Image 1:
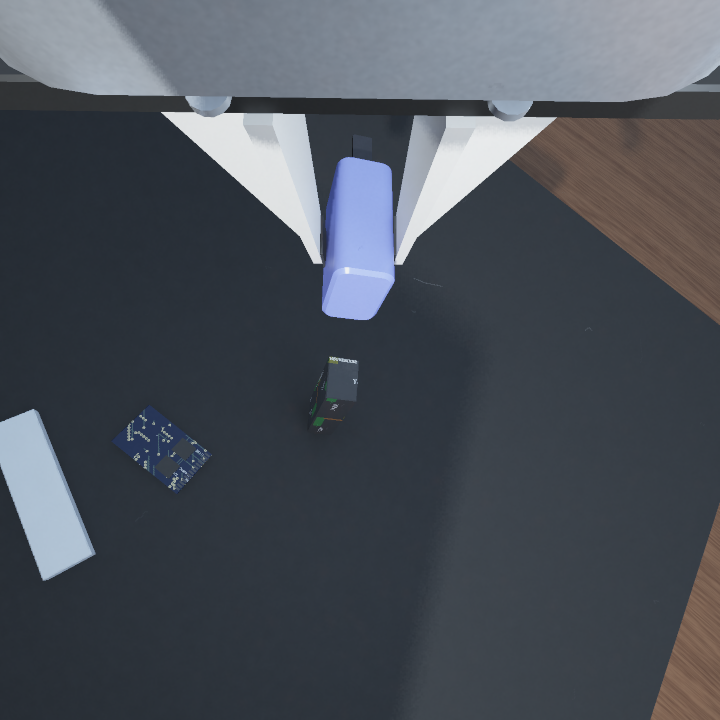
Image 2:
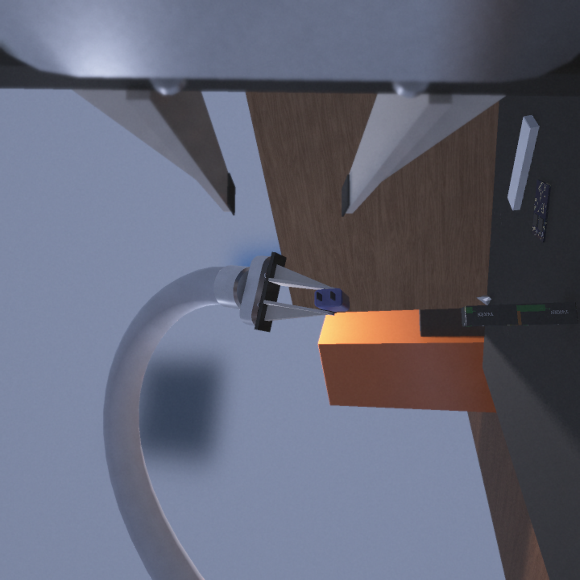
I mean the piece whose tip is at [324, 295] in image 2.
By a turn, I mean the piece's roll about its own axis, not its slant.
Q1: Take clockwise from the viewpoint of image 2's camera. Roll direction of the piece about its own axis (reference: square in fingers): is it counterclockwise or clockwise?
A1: Counterclockwise
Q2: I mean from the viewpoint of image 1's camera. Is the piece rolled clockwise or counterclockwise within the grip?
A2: Clockwise
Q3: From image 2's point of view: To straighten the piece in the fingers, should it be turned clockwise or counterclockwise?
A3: Clockwise
